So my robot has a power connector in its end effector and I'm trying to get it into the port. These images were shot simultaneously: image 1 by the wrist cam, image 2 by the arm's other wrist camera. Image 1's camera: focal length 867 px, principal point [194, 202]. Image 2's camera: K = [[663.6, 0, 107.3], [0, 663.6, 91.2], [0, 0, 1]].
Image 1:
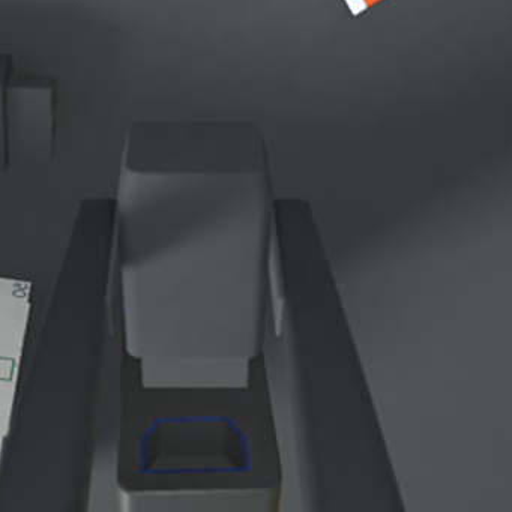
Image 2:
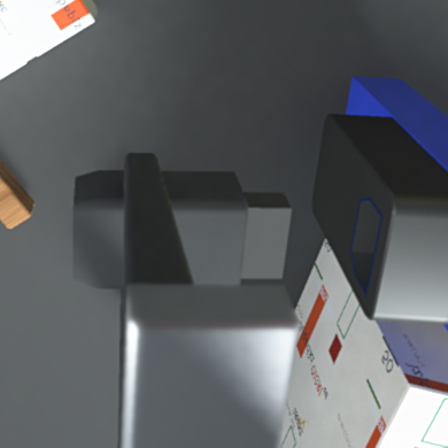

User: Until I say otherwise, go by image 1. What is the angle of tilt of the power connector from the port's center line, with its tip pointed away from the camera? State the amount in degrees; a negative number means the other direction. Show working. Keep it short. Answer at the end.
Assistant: Tip at [194, 364]
50 mm back along its center line: [194, 152]
If it were straight, that would be at [202, 144]
The difference has a component of 7.8 px nearer to the camera
At about 2.98 px/mm, that's 7.8 / 2.98 = 2.6 mm
Its back end leans asin(2.6 / 50) = 3° that way, so its tip points further from the camera
Final answer: 3
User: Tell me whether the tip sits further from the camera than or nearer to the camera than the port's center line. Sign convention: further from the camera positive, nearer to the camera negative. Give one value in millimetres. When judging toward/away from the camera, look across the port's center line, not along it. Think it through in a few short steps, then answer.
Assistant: Image 1: tip at [194, 364], port at [193, 444]
Image 2: tip at [280, 230], port at [364, 240]
Let g be the gap along the axis, d the offset away from image 1's camera, and s the offset to the right in image 1
s ≈ -0.3 mm
In image 1 it looks 15.2 mm out along the axis: 0.66 g + 0.75 d = 15.2
In image 2 it looks 19.3 mm out along the axis: 0.94 g + 0.28 d - 0.19 s = 19.3
Solving: g = 19.6 mm, d = 3.1 mm
Final answer: 3.1
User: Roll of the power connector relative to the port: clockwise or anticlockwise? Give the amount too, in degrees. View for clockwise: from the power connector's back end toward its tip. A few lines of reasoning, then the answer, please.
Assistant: Across its tip, its midline runs from [144, 364] to [245, 364]
Matched to the port, that would run from [144, 366] to [245, 363]
So it's rolled about 3° clockwise
Final answer: Clockwise, 3°
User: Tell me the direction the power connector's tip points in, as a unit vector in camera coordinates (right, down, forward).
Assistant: [0.00, 0.81, 0.59]
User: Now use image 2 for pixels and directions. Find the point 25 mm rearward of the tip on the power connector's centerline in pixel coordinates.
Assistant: [180, 229]
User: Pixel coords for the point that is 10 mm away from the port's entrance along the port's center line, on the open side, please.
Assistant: [323, 238]
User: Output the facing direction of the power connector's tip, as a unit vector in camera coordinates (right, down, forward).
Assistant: [1.00, 0.01, 0.02]
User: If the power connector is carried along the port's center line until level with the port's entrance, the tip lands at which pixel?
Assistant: [360, 234]
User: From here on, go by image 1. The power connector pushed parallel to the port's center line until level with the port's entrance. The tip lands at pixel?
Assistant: [192, 433]
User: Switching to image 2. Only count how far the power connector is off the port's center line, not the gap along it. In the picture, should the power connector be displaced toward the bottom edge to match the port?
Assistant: Yes
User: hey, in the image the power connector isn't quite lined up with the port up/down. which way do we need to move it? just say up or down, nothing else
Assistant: down
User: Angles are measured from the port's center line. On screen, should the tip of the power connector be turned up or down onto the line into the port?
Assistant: down
